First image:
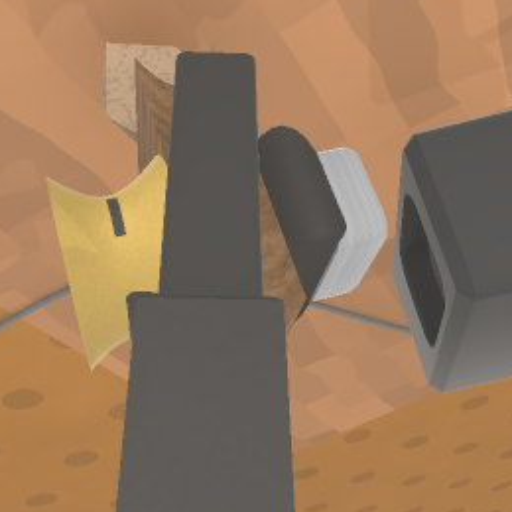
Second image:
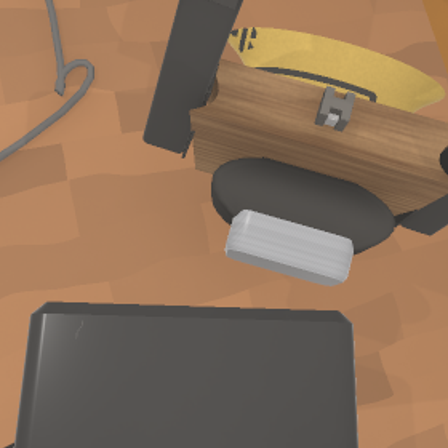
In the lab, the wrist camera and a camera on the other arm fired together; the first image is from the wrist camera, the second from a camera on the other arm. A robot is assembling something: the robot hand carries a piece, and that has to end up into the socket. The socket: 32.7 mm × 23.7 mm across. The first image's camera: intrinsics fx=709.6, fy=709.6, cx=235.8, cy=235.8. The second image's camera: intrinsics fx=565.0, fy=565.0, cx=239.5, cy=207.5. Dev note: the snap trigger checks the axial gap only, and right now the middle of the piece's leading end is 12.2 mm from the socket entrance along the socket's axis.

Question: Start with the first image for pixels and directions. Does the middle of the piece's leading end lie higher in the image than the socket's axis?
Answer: yes

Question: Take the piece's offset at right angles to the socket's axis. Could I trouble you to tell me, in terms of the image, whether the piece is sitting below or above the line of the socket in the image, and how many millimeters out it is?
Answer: Above, 13 mm

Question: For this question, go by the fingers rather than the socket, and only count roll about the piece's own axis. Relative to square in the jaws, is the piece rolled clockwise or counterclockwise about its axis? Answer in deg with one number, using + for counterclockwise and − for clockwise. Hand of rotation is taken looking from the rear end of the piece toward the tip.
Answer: -10.2

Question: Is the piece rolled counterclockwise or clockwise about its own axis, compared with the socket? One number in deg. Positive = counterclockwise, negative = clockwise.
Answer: -3.7

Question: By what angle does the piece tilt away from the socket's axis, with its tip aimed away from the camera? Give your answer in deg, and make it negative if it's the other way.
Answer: 15.5

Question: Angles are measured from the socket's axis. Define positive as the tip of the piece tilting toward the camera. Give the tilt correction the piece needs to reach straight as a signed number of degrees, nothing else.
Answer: 15.5

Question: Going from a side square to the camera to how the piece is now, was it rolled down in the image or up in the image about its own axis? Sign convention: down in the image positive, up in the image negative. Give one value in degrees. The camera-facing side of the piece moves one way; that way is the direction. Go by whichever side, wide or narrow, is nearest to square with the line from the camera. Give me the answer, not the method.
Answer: -24.9

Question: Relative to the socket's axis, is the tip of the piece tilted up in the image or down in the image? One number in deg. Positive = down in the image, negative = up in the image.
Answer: 0.1

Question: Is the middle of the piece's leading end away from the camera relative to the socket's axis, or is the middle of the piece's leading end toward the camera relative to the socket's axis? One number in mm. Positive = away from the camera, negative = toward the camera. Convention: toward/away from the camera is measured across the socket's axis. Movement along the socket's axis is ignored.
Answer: -12

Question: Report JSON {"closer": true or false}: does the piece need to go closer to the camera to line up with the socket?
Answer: {"closer": false}
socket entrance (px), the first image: [419, 273]
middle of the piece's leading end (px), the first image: [352, 221]
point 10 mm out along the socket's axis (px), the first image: [372, 284]
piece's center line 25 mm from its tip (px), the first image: [227, 249]
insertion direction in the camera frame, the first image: [0.97, -0.23, -0.05]
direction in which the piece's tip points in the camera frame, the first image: [0.95, -0.21, 0.22]
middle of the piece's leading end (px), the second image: [281, 268]
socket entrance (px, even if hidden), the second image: [215, 315]
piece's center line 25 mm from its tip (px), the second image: [307, 171]
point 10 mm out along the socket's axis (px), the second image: [216, 269]
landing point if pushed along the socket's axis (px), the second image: [282, 320]
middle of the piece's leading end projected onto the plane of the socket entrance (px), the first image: [414, 206]
